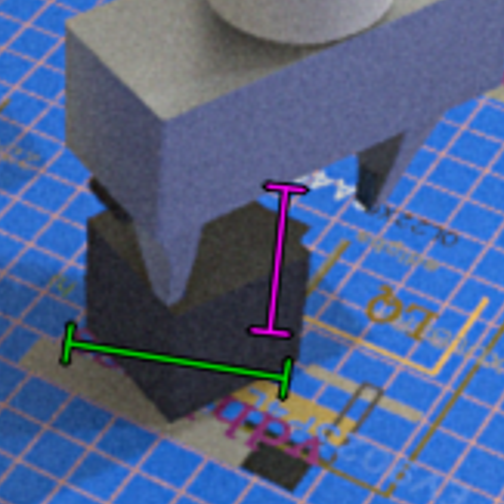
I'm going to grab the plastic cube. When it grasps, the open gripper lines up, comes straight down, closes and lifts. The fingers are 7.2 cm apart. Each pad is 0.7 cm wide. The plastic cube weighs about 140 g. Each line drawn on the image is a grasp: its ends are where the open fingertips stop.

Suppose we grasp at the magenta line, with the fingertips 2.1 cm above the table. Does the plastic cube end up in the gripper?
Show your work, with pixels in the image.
Open fingertips: [270, 332] and [285, 188]
Way in: a finger hits the plastic cube at [267, 264].
Answer: No.
